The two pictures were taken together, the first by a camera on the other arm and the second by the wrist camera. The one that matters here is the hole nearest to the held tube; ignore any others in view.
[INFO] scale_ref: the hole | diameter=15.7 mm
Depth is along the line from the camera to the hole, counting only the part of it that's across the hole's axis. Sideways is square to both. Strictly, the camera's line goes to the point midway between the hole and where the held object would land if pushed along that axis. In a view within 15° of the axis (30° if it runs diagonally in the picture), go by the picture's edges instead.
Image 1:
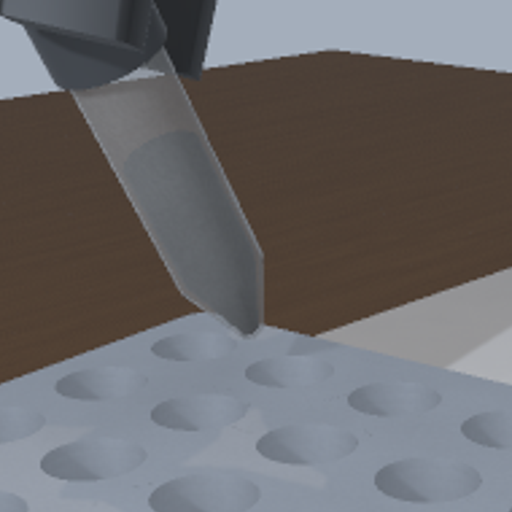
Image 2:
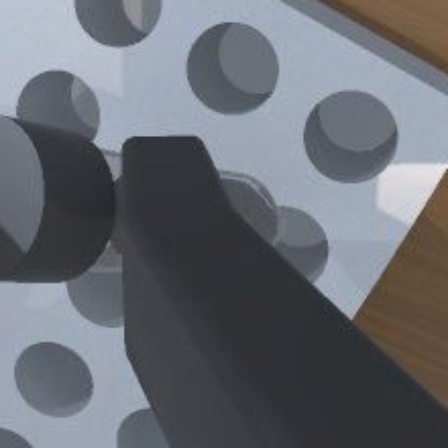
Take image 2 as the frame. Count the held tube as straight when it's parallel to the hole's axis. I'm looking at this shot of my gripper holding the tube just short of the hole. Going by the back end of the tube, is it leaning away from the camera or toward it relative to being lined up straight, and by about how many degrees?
Toward the camera, 6°
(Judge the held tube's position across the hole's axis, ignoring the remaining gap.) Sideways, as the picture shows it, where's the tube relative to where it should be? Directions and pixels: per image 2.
Too far left
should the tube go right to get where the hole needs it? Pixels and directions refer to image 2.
yes
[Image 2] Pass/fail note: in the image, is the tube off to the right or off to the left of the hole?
Off to the left
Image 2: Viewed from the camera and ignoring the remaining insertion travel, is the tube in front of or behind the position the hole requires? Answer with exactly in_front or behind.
in_front
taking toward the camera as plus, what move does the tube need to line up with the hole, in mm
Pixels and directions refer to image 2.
-6 mm
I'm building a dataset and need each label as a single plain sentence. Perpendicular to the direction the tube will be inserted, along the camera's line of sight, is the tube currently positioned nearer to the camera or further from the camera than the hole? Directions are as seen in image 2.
It is positioned nearer to the camera.
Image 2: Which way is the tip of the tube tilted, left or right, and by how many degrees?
Right, 26 degrees
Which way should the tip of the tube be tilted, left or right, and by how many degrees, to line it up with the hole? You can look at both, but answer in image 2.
Left, 26 degrees
